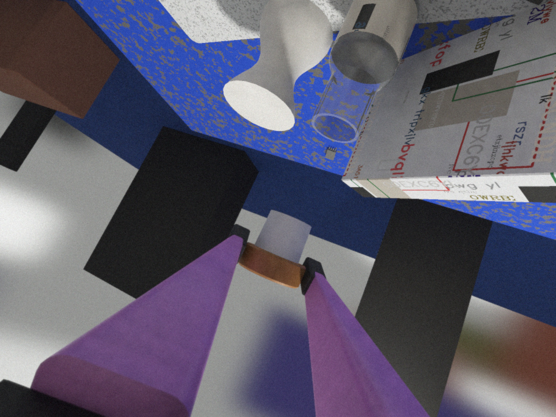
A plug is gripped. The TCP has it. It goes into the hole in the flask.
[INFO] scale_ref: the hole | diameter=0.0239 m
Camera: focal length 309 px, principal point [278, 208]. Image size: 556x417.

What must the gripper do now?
Tilt the plug's tail end 5 degrees to the near side, pivoting on its leading end. Move the plug 2.3 mm right and 4.1 mm to the far side. Then slide it straight in.

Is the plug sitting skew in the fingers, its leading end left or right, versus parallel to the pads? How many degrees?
Left, 2 degrees

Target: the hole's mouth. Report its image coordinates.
[334, 129]

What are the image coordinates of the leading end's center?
[291, 218]

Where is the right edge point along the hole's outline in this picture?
[354, 137]

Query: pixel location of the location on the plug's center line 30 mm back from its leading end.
[267, 275]

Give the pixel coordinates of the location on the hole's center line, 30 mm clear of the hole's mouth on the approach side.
[313, 177]

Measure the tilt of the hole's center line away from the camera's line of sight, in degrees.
61 degrees

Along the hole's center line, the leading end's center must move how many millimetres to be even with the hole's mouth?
56.2 mm

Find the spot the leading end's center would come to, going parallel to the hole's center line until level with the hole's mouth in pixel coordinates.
[331, 123]
